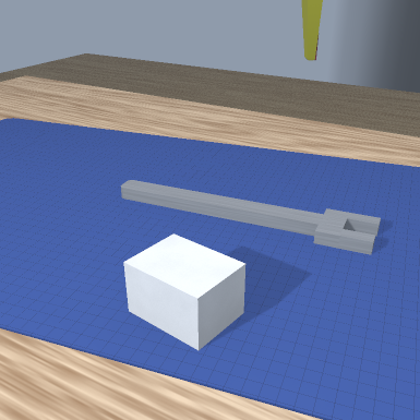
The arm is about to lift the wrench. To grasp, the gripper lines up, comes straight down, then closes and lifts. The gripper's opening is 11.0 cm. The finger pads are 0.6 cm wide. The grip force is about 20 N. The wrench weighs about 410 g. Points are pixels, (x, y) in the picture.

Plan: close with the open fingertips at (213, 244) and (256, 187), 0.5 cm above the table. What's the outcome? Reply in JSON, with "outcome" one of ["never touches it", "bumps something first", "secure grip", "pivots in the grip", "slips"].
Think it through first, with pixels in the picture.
Way in: clear.
The fingers overlap it by 0.6 cm from their tips.
Width at the pads: 1.8 cm
Once gripped, the pads press on it head-on.
Weight: about 410 g
Center of mass: (250, 212), 1.0 cm horizontally from the middle of where it's gripped
The pads can hold that.
Answer: {"outcome": "secure grip"}
